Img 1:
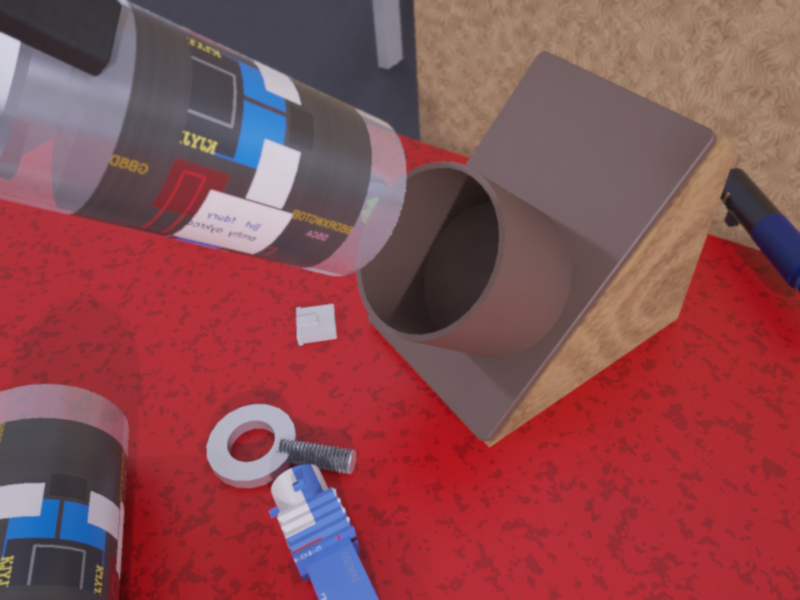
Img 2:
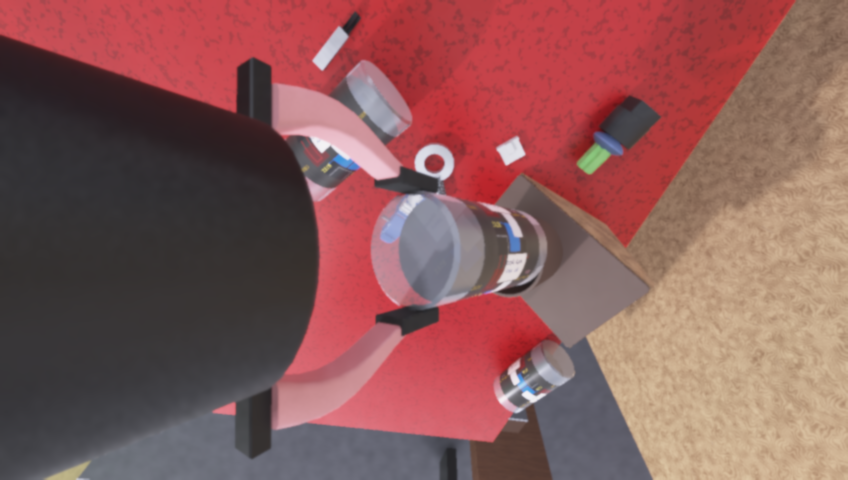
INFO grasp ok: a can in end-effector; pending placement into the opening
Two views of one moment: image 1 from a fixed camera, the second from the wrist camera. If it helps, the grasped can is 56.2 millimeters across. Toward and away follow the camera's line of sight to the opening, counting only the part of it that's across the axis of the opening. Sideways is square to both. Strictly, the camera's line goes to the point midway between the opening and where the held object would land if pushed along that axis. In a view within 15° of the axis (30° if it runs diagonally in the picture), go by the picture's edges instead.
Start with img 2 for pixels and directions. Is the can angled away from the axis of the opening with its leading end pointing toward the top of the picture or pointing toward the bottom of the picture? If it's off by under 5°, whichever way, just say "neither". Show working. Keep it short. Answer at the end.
Leading end at (509, 247)
50 mm back along its center line: (475, 248)
If it were straight, that would be at (475, 258)
The difference has a component of 9.3 px toward the top of the picture
At about 1.62 px/mm, that's 9.3 / 1.62 = 5.7 mm
Its tail end leans asin(5.7 / 50) = 7° that way, so its leading end points toward the bottom of the picture
So: down

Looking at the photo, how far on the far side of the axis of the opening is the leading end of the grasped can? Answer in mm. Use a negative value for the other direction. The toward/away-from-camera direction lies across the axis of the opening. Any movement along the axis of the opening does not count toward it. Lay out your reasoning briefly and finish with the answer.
Img 2: leading end at (509, 247), opening at (503, 258)
Img 1: leading end at (353, 198), opening at (424, 250)
Let g be the gap along the axis, d the offset away from img 2's camera, and s the offset downward in img 2
s ≈ -6.8 mm
In img 2 it looks -7.1 mm out along the axis: 0.46 g + 0.89 d + 0.02 s = -7.1
In img 1 it looks 29.7 mm out along the axis: 0.64 g - 0.58 d - 0.5 s = 29.7
Solving: g = 23.2 mm, d = -19.8 mm
So: -19.8

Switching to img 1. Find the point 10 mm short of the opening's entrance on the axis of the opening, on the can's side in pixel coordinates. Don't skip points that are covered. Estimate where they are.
(407, 243)

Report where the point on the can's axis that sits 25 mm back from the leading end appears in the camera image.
(294, 178)

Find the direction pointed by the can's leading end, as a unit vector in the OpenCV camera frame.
[0.71, 0.16, 0.68]

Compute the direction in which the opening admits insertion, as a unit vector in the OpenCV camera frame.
[0.62, 0.18, 0.76]

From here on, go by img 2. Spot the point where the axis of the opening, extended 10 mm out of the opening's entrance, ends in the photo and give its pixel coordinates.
(498, 260)

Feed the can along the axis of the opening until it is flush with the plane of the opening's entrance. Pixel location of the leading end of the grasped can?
(522, 243)

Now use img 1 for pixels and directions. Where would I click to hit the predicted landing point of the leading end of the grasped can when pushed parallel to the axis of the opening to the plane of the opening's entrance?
(395, 216)
